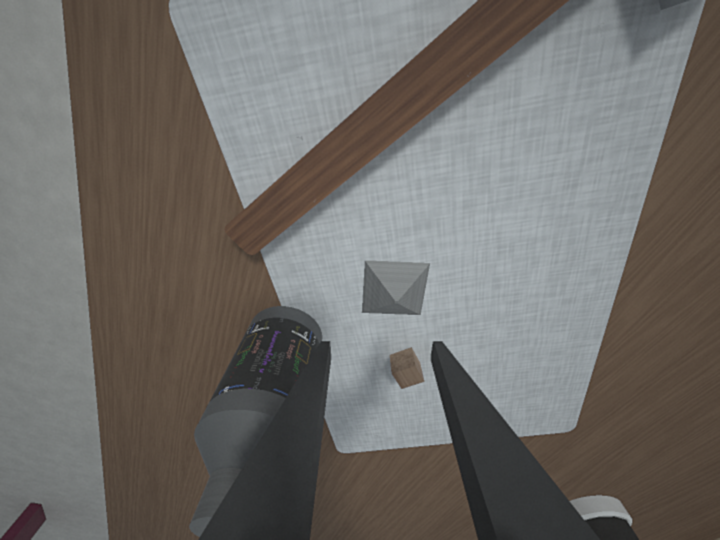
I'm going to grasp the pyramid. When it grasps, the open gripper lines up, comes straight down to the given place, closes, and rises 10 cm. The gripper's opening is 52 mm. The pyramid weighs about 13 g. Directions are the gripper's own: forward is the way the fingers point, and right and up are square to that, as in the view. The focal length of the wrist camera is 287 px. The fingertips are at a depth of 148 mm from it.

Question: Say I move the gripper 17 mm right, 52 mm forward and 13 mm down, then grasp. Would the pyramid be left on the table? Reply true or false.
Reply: true

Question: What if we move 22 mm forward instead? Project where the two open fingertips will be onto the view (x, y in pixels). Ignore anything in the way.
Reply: (334, 321) and (423, 321)

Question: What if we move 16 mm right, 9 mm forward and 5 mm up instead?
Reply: (362, 330) and (459, 330)

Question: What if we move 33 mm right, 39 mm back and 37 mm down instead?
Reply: (398, 469) and (510, 470)

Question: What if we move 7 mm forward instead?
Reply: (332, 339) and (428, 340)
